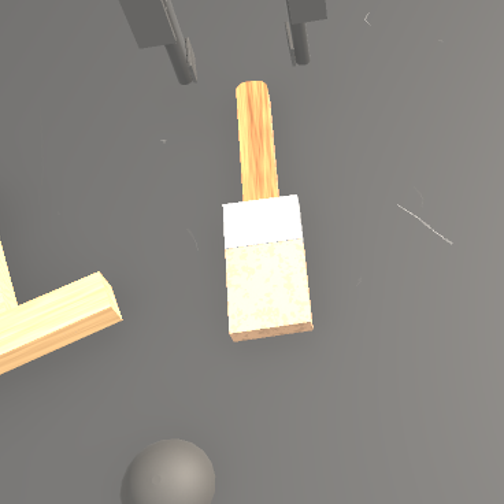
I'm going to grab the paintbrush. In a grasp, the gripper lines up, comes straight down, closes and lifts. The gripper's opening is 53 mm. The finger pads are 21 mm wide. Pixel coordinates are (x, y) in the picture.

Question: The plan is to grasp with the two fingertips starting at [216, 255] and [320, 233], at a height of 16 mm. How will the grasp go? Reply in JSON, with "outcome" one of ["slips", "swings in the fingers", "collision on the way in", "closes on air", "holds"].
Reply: {"outcome": "closes on air"}
